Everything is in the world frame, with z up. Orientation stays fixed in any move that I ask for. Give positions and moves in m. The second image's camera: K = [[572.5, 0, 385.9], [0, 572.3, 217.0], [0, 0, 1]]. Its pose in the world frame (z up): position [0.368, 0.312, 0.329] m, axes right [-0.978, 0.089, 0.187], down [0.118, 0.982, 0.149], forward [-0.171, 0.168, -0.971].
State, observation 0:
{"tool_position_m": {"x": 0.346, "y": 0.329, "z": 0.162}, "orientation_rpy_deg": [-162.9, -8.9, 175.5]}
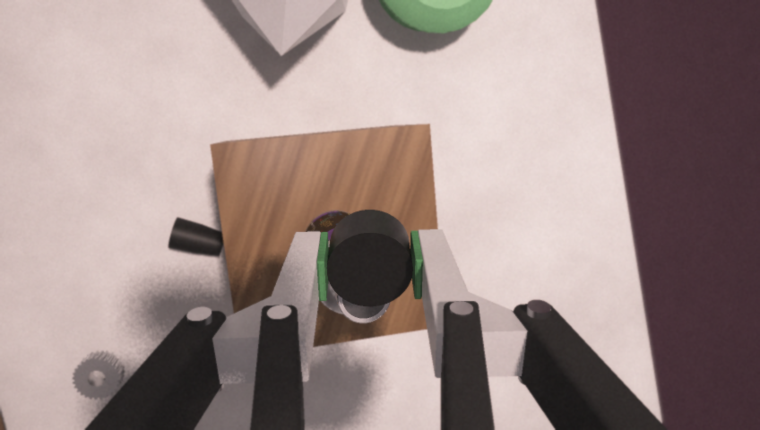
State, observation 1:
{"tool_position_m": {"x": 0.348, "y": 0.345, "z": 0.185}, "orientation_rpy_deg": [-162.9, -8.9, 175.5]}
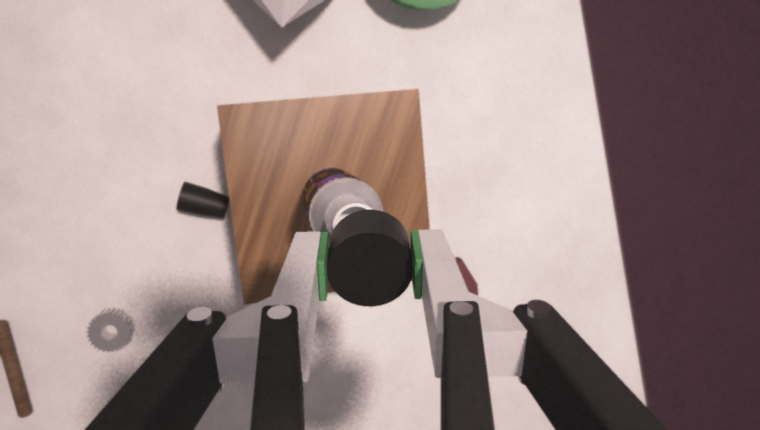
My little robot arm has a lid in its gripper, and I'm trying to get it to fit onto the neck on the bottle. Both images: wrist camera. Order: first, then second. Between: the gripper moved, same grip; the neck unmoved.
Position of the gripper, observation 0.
{"x": 0.346, "y": 0.329, "z": 0.162}
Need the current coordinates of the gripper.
{"x": 0.348, "y": 0.345, "z": 0.185}
